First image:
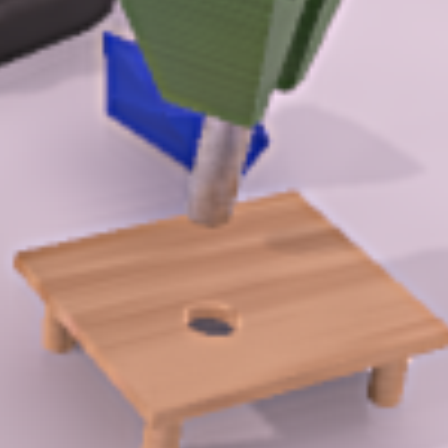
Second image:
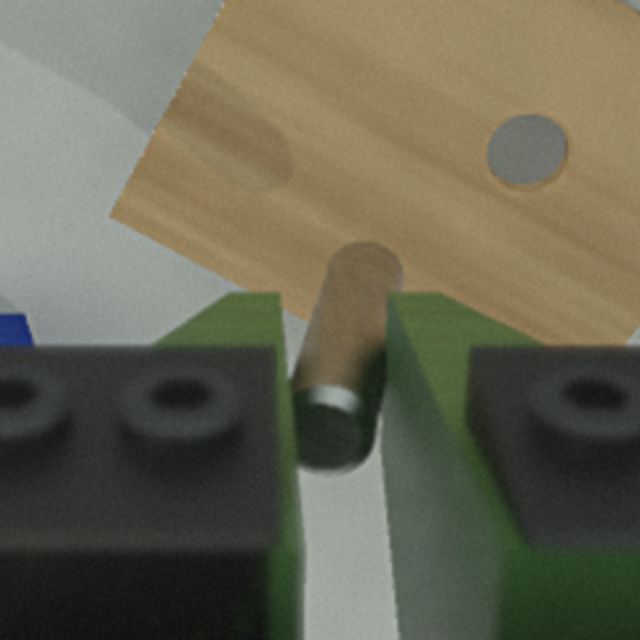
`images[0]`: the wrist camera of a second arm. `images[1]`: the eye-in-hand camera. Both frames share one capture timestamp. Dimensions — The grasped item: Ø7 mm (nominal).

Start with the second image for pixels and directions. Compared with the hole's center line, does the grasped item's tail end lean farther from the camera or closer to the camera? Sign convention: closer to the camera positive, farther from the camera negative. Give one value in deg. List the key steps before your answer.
If it were straight, the grasped item would be seen about 23° from end-on
It's seen about 20° from end-on
Its tail end leans 23 - 20 = 3° closer to the camera, so its leading end points farther from the camera
Answer: 3

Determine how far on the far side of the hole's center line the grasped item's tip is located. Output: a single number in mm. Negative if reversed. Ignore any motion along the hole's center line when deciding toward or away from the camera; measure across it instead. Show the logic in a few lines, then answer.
The second image: leading end at [366, 274], hole at [528, 155]
The first image: leading end at [205, 218], hole at [212, 318]
Let g be the gap along the axis, d the offset away from the second image's camera, and s the offset to the right in the second image
s ≈ -16.0 mm
In the second image it looks 5.3 mm out along the axis: 0.33 g + 0.93 d + 0.18 s = 5.3
In the first image it looks 14.2 mm out along the axis: 0.82 g + 0.13 d - 0.55 s = 14.2
Solving: g = 5.5 mm, d = 6.8 mm
Answer: 6.8

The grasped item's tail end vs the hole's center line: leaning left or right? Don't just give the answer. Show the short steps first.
Leading end at [366, 274]
30 mm back along its center line: [329, 416]
If it were straight, that would be at [366, 439]
The difference has a component of 32.2 px left
At about 14.05 px/mm, that's 32.2 / 14.05 = 2.3 mm
Its tail end leans asin(2.3 / 30) = 4° that way, so its leading end points right
Answer: Left
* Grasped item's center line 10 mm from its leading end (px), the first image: [220, 159]
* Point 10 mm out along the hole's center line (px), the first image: [221, 259]
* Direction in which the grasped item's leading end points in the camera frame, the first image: [-0.17, 0.87, 0.46]
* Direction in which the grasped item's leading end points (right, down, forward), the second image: [0.16, -0.35, 0.92]
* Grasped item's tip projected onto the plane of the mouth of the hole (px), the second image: [365, 251]
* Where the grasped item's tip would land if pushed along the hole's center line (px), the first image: [201, 249]
